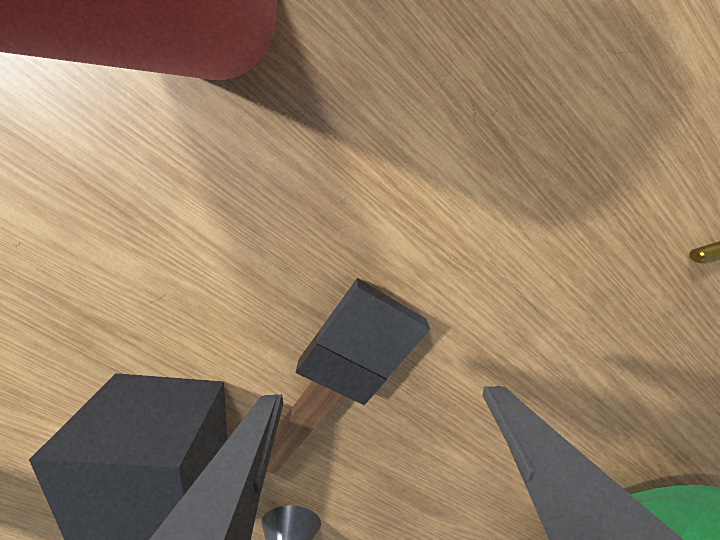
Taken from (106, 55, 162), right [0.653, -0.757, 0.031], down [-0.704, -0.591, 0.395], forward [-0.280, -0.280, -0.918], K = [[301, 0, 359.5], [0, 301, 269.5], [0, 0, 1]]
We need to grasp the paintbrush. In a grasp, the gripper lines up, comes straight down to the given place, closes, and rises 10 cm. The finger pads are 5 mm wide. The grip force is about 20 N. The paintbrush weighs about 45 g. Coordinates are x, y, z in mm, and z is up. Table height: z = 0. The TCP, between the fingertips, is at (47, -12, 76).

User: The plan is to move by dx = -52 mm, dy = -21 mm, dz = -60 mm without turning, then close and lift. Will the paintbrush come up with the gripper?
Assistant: No

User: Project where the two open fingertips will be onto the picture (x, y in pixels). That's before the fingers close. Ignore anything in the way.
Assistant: (281, 386) and (402, 382)
